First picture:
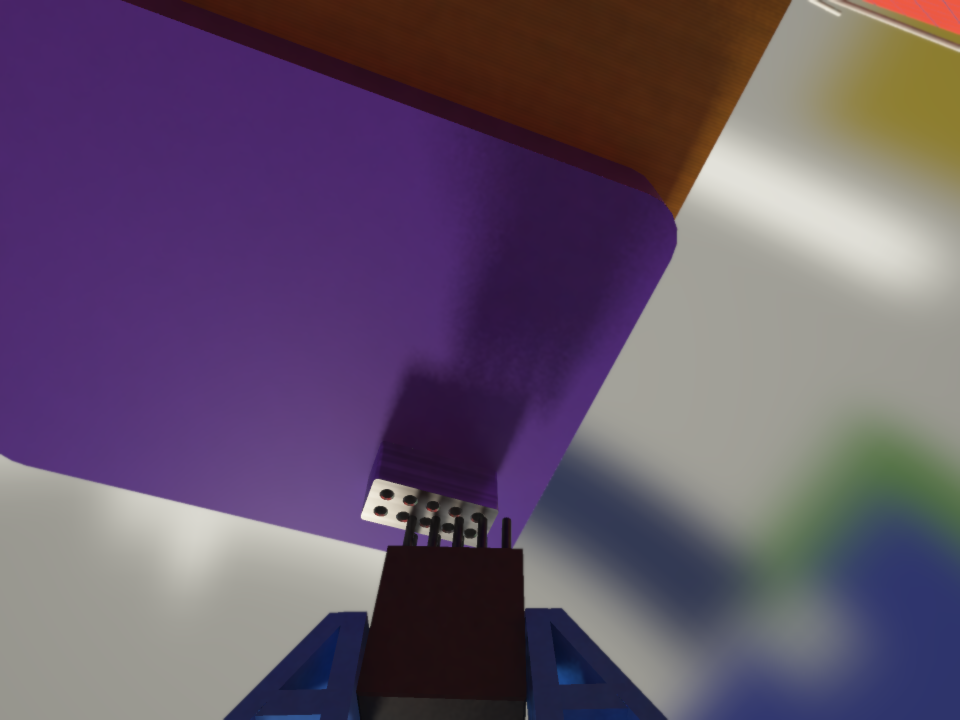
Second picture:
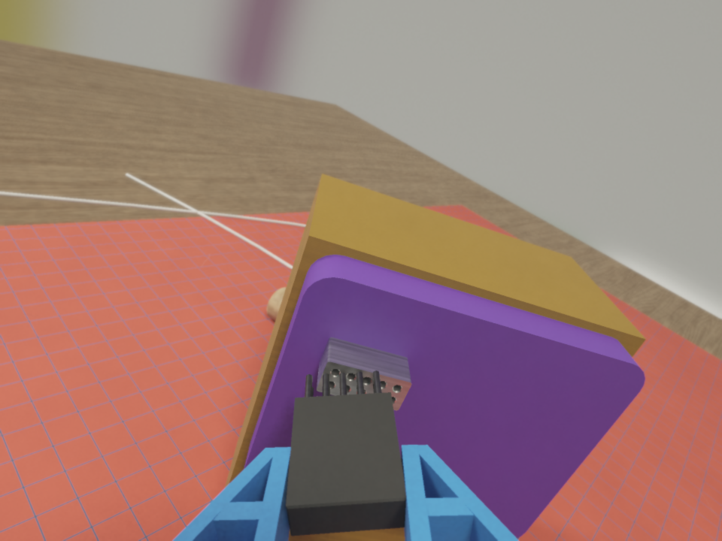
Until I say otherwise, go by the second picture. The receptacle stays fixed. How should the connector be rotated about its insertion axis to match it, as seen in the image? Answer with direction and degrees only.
clockwise 20.1 degrees
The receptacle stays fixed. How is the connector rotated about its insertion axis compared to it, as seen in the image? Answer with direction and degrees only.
counterclockwise 20.1 degrees
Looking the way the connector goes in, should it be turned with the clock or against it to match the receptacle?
With it
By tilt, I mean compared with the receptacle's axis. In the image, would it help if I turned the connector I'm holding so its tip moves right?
Yes
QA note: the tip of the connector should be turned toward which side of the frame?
Right
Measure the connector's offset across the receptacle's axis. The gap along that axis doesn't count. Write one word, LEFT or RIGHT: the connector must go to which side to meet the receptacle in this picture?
RIGHT
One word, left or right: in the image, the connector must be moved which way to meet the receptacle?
right
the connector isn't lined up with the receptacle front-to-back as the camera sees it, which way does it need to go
back, away from the camera
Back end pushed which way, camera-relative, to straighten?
Toward the camera.
